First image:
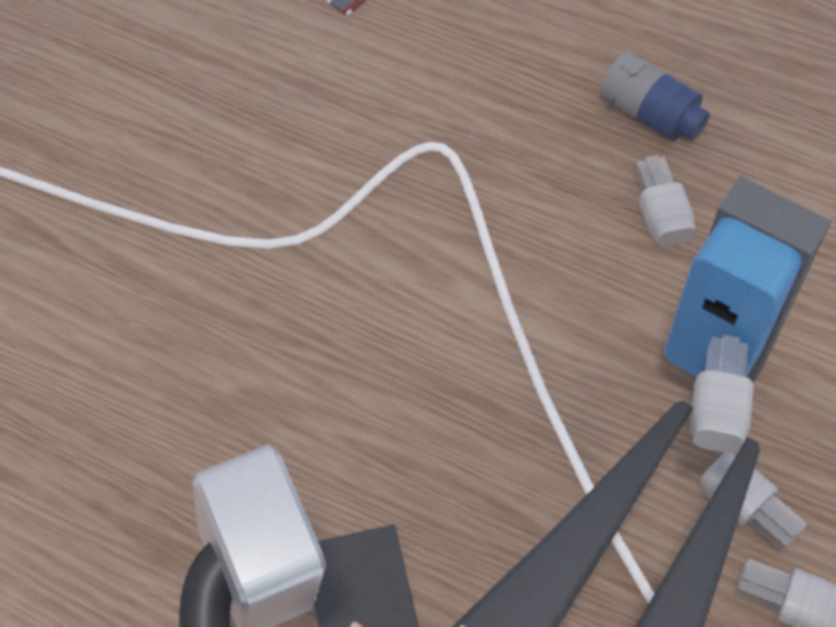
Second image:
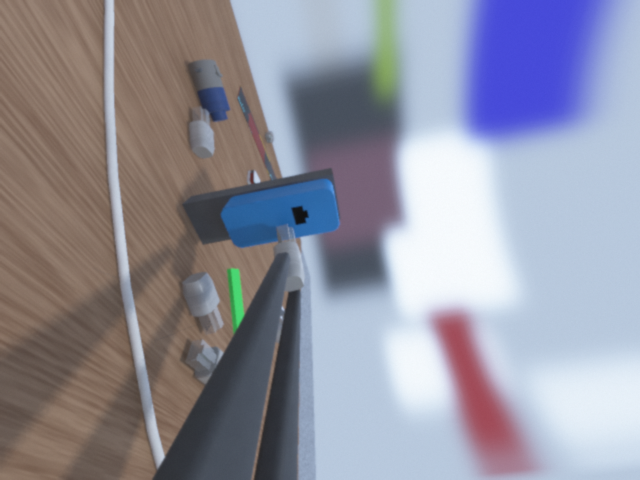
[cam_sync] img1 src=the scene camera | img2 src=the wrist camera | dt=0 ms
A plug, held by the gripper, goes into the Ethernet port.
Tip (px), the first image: (727, 345)
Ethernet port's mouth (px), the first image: (719, 311)
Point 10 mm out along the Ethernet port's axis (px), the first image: (705, 334)
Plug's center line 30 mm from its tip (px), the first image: (720, 423)
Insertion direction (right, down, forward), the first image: [0.56, -0.72, 0.41]
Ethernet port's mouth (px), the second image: (298, 215)
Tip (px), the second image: (284, 231)
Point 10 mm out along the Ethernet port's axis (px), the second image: (298, 223)
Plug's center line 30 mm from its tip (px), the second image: (290, 273)
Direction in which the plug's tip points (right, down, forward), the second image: [-0.19, -0.76, 0.62]
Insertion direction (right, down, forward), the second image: [-0.03, -0.51, 0.86]
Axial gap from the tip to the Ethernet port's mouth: 3.3 mm
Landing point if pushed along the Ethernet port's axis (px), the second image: (284, 228)
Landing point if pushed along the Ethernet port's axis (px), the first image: (732, 338)

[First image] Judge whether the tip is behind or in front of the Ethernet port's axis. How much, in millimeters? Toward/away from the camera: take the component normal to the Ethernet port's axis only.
Behind, 9.9 mm

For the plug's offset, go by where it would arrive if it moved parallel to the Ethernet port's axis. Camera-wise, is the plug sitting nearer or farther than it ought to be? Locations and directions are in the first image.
farther

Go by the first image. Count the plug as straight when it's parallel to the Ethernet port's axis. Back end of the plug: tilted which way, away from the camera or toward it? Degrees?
Toward the camera, 8°

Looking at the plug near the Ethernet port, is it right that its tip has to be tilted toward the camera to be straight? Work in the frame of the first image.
Yes

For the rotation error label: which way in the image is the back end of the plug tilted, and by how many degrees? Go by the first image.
Right, 20°

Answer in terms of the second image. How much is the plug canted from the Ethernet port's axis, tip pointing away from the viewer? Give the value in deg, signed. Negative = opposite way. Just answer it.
-18
